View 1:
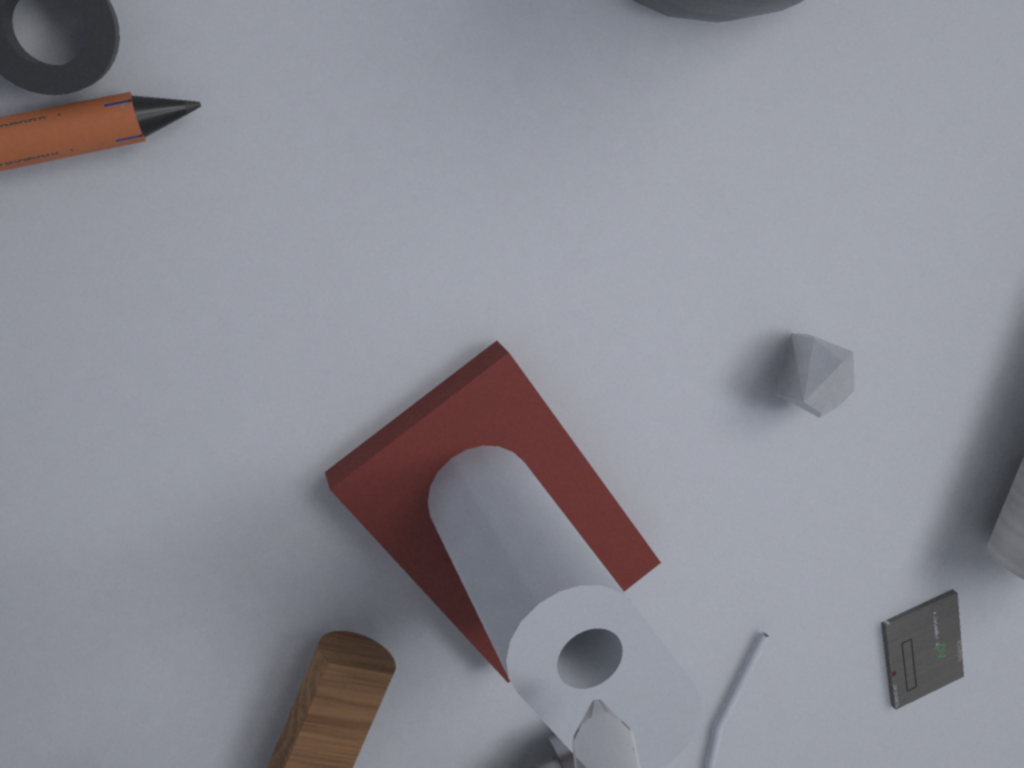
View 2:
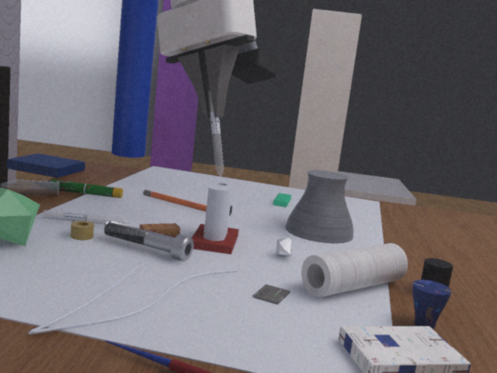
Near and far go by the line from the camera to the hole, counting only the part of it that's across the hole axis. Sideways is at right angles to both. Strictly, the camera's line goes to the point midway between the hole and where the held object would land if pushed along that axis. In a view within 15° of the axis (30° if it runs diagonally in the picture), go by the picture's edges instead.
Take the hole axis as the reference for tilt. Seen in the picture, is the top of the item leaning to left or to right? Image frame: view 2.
left
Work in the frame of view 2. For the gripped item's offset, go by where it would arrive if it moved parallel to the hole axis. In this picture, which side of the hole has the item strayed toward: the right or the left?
It has strayed toward the left.
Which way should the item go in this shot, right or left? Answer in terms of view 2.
It should go right.
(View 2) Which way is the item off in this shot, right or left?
It's off to the left.
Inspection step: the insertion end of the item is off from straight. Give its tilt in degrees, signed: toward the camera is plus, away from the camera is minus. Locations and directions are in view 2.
12°
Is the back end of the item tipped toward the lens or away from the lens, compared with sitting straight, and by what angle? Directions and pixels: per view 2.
Away from the lens, 12°
